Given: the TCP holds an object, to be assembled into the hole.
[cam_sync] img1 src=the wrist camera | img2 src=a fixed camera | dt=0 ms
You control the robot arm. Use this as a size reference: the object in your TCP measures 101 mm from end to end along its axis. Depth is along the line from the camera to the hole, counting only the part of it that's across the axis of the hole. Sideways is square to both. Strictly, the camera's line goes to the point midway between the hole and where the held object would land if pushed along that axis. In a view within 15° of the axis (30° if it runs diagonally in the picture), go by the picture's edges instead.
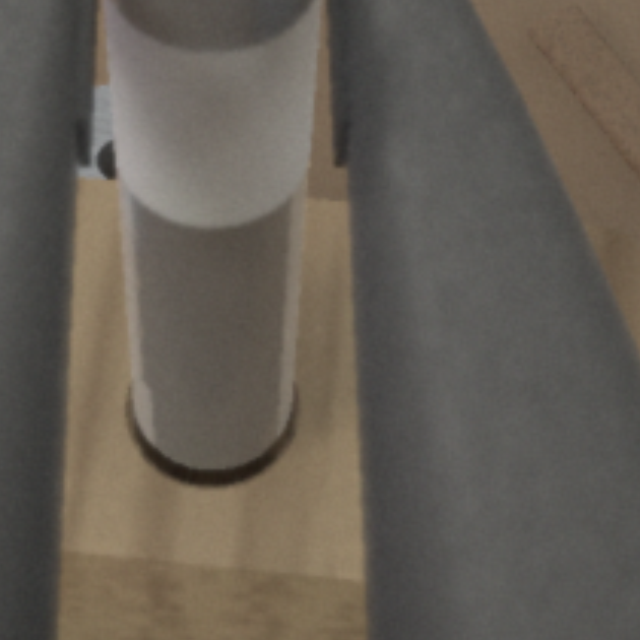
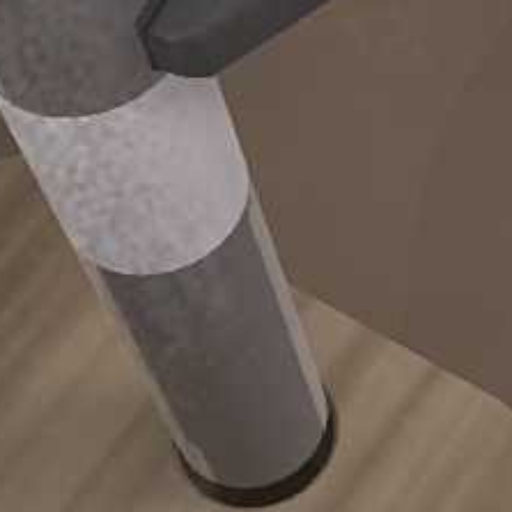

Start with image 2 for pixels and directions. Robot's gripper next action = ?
It's lined up and straight, so slide it straight in.
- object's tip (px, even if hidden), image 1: [212, 399]
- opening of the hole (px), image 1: [212, 407]
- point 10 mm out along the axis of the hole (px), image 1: [212, 364]
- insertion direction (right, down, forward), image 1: [-0.03, 0.62, 0.79]
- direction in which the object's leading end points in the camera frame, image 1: [-0.03, 0.62, 0.79]
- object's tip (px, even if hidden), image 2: [252, 421]
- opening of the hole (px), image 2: [255, 432]
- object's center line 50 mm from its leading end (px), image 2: [154, 193]
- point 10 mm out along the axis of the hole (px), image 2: [239, 395]
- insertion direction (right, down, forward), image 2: [0.04, 0.50, 0.87]
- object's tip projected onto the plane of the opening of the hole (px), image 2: [256, 430]
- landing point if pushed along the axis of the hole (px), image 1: [212, 410]
